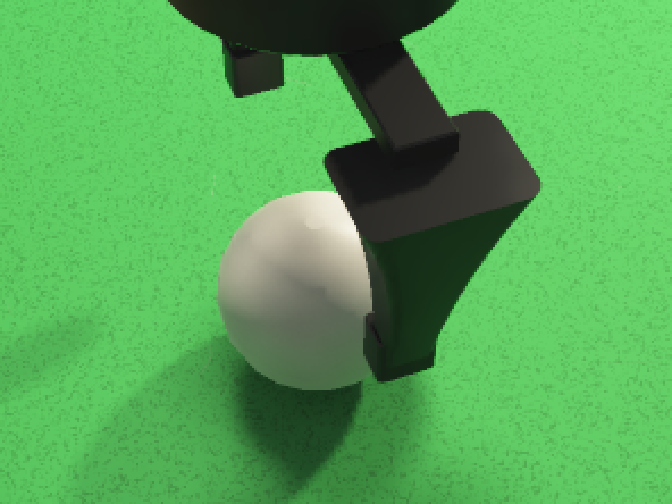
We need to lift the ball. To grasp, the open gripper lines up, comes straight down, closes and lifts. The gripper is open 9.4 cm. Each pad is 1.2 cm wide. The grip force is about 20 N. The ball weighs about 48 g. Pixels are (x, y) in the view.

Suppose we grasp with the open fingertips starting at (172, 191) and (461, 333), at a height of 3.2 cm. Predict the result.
It's held firmly, and lifts cleanly.
